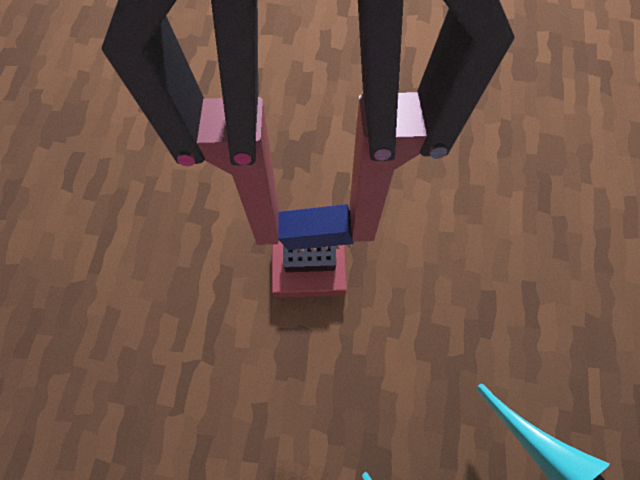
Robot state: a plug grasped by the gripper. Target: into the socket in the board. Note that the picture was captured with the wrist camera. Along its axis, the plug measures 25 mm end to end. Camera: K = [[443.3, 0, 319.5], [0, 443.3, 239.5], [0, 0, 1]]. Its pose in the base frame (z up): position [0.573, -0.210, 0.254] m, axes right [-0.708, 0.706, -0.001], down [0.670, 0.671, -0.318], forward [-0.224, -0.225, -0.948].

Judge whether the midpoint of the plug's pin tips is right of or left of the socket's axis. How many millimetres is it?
Right, 8 mm
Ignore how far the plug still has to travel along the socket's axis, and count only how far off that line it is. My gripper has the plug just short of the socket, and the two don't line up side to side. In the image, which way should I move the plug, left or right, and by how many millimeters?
Left, 8 mm
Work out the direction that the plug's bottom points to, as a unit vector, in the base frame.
[-0.15, 0.14, -0.98]
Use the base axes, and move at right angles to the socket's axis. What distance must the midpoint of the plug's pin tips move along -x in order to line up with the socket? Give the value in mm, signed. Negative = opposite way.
2
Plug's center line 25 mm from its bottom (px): (312, 221)
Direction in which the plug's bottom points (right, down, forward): [0.20, 0.31, 0.93]
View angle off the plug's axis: 21°
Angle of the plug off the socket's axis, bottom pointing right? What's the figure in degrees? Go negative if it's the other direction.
12
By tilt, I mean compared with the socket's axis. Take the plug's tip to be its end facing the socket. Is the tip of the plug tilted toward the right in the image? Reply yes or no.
yes
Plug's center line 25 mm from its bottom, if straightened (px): (326, 221)
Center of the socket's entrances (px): (309, 254)
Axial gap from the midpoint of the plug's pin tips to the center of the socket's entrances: 51 mm
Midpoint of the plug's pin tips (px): (325, 242)
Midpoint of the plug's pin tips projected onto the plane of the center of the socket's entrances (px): (324, 272)
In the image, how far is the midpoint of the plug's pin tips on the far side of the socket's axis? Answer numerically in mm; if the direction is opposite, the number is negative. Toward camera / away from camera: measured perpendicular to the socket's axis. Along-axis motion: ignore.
-11
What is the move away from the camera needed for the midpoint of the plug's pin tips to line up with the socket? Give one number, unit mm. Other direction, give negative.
11
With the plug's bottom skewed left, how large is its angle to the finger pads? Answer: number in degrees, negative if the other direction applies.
-12
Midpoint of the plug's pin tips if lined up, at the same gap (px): (306, 219)
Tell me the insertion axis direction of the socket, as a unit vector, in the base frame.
[0.00, 0.00, -1.00]
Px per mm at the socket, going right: 1.9
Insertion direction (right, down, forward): [0.00, 0.32, 0.95]
